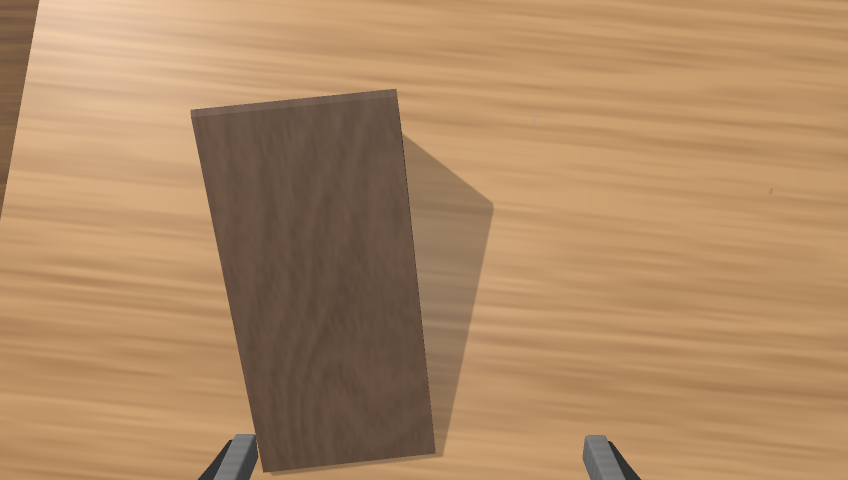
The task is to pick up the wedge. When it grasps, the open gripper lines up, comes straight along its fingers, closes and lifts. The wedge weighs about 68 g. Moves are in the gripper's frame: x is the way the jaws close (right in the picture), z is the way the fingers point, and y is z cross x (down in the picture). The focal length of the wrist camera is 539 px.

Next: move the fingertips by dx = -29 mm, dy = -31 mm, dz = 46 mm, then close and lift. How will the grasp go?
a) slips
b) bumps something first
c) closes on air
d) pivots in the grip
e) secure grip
e

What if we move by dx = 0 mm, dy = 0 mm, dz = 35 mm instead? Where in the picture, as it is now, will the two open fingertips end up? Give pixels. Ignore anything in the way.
(291, 362) and (549, 363)

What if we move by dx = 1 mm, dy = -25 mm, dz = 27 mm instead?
(282, 298) and (570, 300)

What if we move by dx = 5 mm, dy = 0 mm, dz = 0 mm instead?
(277, 445) and (602, 446)

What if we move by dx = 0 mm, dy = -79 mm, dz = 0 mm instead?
(216, 103) and (627, 106)
